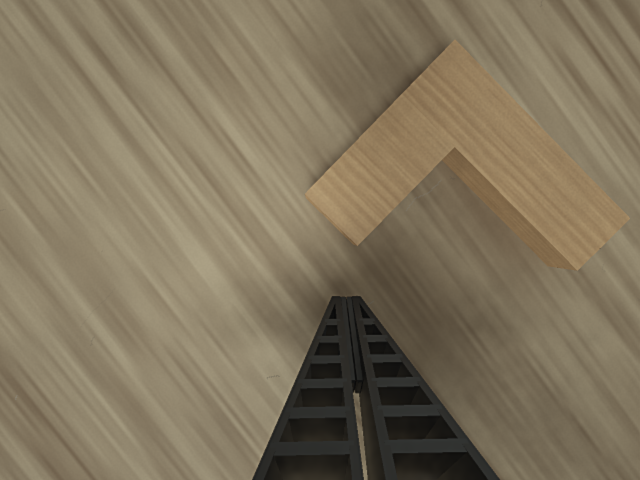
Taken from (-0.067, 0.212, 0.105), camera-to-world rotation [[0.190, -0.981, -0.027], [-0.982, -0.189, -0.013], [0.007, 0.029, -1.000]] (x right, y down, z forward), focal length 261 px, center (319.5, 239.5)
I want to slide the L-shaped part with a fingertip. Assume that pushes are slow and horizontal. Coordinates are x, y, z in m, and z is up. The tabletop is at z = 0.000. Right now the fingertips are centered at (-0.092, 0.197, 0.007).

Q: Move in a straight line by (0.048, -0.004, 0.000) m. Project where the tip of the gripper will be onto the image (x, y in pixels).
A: (380, 181)

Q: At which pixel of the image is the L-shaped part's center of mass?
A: (459, 165)

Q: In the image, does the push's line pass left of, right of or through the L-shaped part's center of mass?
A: Left of it

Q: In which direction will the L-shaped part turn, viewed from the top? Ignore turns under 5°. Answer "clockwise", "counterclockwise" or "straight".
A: clockwise

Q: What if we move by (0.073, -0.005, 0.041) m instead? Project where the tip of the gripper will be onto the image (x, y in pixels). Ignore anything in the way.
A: (453, 26)

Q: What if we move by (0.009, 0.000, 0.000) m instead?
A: (350, 279)

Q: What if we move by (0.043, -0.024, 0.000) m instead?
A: (431, 202)

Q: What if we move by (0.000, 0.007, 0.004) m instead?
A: (327, 302)

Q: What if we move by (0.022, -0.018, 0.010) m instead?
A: (412, 258)
